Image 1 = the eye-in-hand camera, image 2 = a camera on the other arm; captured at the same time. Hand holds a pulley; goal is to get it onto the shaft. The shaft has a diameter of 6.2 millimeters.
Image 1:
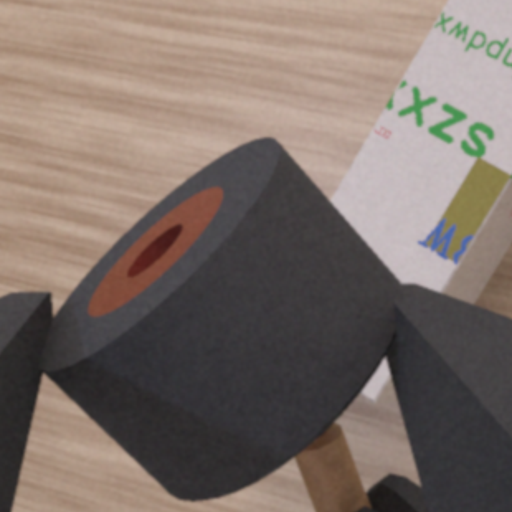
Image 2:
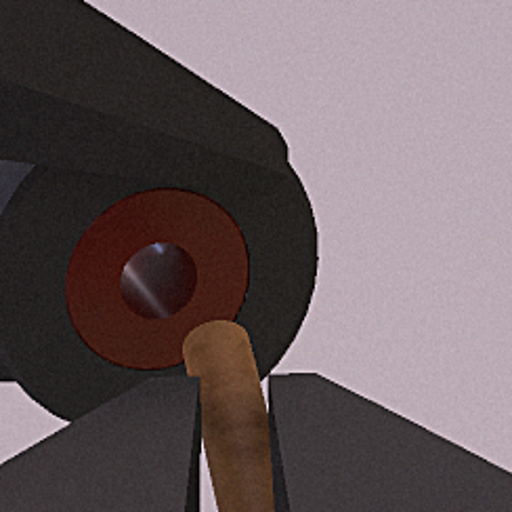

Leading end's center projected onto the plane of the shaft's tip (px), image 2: [171, 339]
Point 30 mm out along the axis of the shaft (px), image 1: [222, 185]
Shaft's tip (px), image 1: [313, 430]
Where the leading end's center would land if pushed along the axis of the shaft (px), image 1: [307, 448]
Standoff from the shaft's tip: 8 mm
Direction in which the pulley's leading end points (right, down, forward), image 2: [0.33, 0.46, -0.83]
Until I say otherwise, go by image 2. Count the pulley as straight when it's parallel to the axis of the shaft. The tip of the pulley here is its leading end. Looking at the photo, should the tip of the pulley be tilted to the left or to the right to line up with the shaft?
To the left.
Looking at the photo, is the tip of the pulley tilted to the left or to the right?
To the right.
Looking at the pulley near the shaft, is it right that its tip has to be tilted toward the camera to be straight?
No
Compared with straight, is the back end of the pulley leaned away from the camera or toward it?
Away from the camera
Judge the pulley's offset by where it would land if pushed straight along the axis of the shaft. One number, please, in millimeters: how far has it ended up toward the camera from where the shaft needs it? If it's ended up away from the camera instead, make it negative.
+1 mm
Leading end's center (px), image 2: [159, 281]
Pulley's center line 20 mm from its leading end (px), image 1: [158, 254]
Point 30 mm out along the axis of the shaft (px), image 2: [166, 142]
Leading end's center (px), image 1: [283, 385]
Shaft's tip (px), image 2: [214, 338]
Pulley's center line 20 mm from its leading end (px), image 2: [102, 213]
